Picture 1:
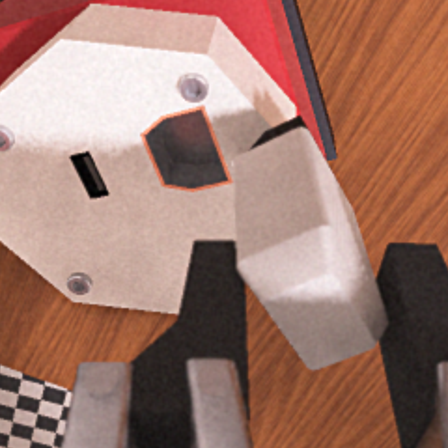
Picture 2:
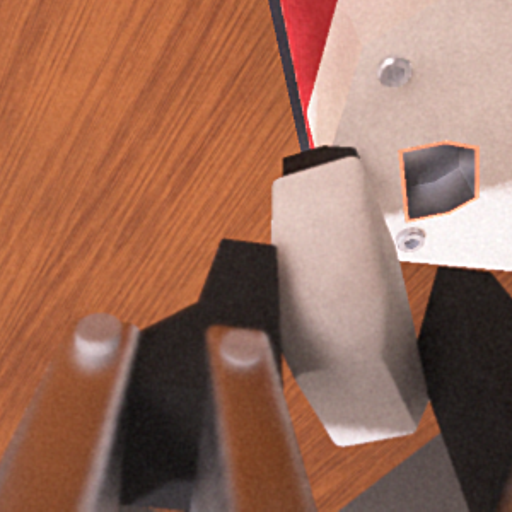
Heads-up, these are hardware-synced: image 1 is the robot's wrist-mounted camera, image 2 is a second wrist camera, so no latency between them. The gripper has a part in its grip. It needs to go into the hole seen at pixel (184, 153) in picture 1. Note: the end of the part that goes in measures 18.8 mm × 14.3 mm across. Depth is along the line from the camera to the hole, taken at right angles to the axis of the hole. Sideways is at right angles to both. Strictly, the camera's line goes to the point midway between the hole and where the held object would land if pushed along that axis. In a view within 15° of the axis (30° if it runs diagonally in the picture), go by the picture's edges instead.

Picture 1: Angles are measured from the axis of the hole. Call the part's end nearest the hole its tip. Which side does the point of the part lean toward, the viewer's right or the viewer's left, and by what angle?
The viewer's left, 5°
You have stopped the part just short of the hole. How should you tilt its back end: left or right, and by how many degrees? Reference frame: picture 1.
Left, 5°
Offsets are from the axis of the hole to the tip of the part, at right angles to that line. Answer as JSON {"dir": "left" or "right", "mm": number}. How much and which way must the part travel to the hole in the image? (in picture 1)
{"dir": "left", "mm": 23.4}
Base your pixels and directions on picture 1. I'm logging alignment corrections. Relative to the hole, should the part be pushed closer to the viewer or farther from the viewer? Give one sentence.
It should be pushed farther from the viewer.
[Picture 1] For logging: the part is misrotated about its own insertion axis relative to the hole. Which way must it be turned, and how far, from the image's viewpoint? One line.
clockwise 11 degrees
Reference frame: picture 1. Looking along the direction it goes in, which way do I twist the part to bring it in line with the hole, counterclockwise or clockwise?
Twist it 11° clockwise.
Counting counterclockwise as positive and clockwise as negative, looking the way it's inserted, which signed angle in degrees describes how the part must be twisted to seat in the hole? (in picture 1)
-11°
